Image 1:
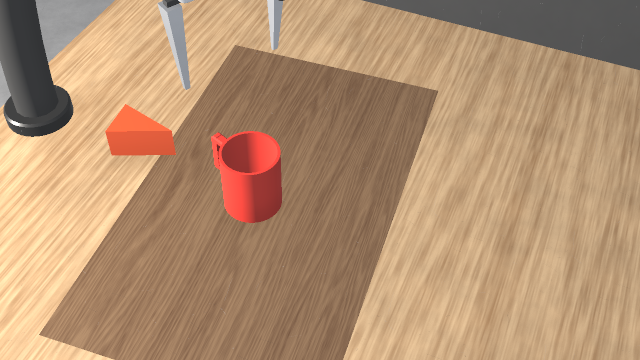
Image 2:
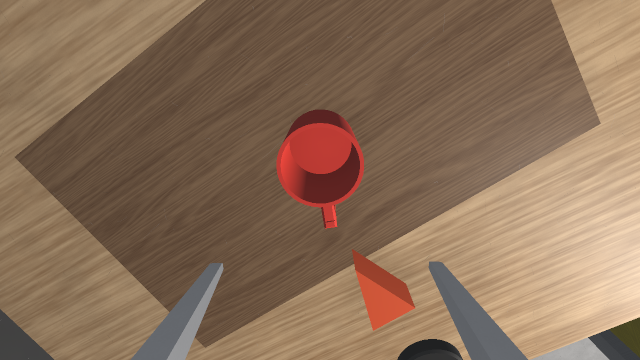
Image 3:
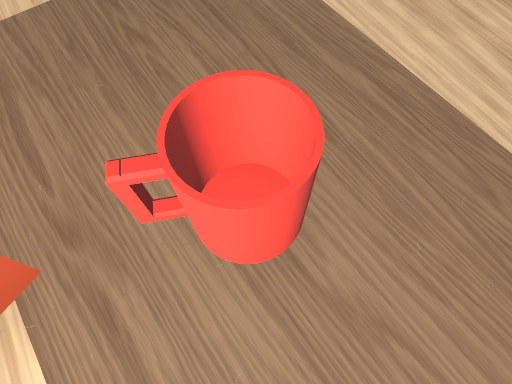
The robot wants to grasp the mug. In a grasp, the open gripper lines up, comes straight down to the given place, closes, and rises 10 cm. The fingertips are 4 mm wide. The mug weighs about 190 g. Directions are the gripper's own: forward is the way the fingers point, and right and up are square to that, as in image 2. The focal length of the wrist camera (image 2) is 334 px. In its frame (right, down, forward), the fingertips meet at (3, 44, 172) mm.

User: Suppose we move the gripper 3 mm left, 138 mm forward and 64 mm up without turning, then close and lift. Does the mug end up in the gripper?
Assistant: No.
